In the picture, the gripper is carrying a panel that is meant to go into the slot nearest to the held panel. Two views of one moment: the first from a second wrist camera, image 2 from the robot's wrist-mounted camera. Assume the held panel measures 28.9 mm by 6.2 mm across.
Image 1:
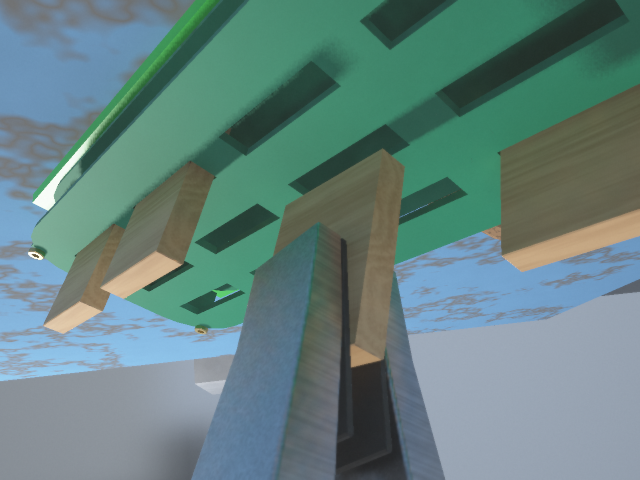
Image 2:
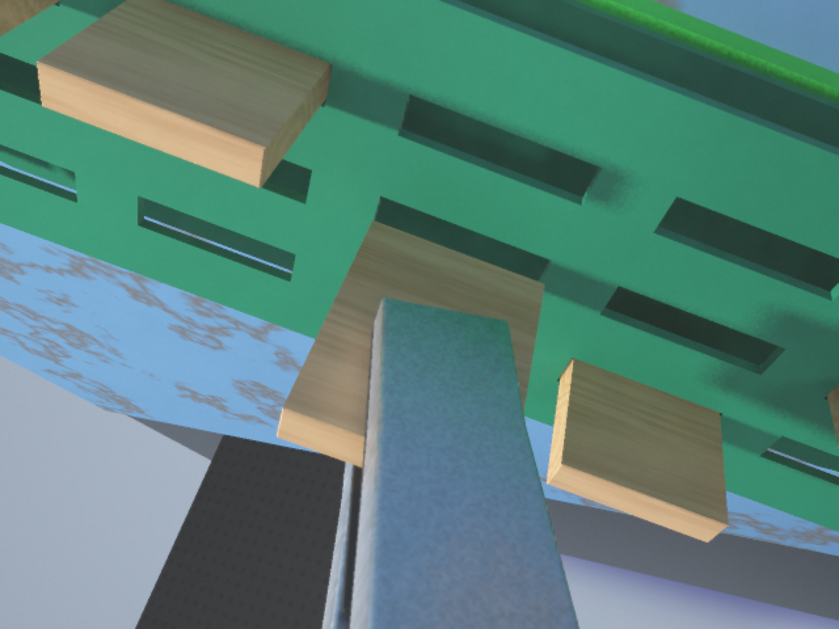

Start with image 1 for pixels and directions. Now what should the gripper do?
It's lined up and straight, so slide it straight in.
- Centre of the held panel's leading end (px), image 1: (341, 186)
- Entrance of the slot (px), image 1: (344, 166)
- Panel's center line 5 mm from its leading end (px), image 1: (337, 205)
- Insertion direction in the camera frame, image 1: [0.16, -0.83, 0.54]
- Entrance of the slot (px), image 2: (460, 244)
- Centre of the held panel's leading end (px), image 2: (453, 265)
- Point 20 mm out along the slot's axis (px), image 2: (433, 325)
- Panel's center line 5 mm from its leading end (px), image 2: (447, 285)
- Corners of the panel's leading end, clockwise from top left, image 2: (373, 219), (545, 283), (530, 309), (364, 248)
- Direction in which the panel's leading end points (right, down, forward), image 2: [0.21, -0.67, 0.72]
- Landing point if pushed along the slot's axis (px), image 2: (460, 244)
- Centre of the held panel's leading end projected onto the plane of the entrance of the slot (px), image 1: (345, 166)
